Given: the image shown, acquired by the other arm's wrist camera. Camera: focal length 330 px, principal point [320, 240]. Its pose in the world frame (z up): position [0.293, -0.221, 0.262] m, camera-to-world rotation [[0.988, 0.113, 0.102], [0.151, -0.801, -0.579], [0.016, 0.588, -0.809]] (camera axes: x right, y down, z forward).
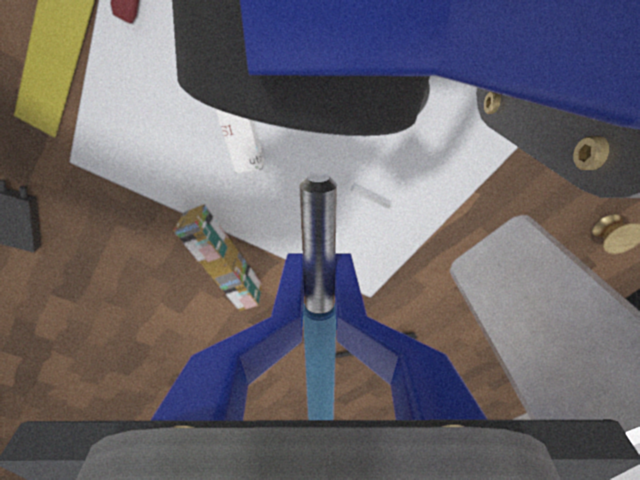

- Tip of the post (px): [318, 177]
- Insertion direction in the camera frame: [0.01, 0.82, 0.57]
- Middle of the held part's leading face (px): [301, 99]
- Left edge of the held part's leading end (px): [183, 78]

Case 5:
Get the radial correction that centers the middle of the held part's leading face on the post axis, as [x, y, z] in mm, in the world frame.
[2.9, 0.5, 0.1]

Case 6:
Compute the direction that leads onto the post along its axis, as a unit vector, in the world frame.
[0.16, -0.99, 0.03]
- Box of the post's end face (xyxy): [307, 172, 329, 181]
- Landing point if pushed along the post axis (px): [304, 177]

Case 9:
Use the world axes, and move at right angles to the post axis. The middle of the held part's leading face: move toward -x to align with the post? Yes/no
No
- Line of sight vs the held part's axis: 78.9°

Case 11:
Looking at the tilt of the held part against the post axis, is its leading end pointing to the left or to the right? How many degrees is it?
Left, 9.9°

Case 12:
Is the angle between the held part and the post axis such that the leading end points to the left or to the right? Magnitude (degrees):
Left, 9.9°
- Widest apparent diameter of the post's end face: 22 px
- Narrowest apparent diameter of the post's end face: 9 px
